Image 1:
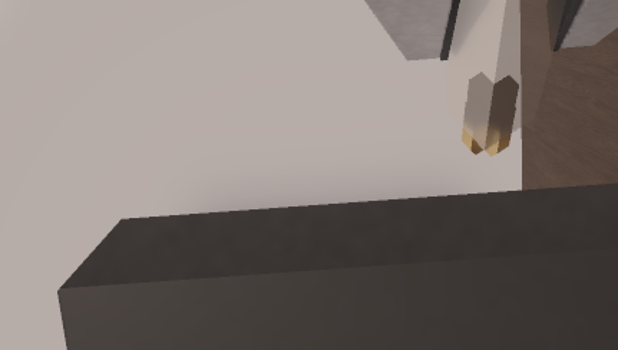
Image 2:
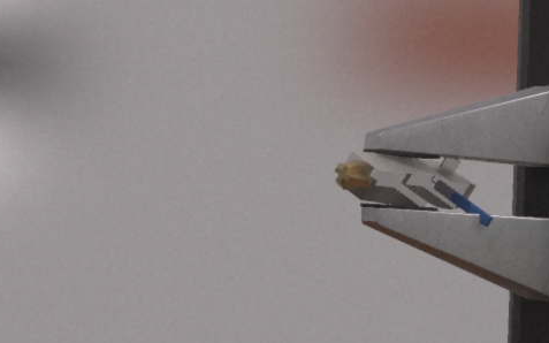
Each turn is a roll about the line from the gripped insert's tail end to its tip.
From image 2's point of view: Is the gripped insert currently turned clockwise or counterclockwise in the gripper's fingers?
clockwise
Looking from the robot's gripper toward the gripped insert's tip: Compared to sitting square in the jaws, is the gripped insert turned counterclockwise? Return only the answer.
yes
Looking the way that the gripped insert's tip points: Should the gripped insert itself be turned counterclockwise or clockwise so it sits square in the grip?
clockwise
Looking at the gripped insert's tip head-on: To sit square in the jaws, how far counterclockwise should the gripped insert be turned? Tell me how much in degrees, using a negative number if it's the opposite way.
31.4
